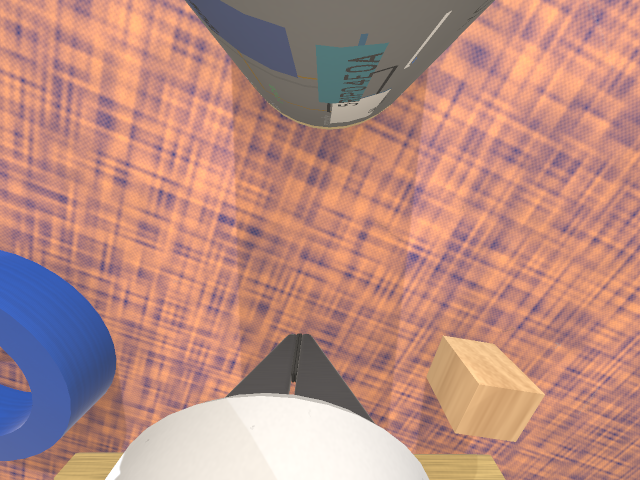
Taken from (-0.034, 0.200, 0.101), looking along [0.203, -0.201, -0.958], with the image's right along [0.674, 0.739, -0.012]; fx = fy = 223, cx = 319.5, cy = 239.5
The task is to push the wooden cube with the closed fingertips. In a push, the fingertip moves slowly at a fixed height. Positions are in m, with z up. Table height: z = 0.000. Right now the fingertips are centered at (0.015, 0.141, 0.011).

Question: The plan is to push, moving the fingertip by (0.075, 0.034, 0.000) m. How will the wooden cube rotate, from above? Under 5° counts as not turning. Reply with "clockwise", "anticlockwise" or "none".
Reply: anticlockwise
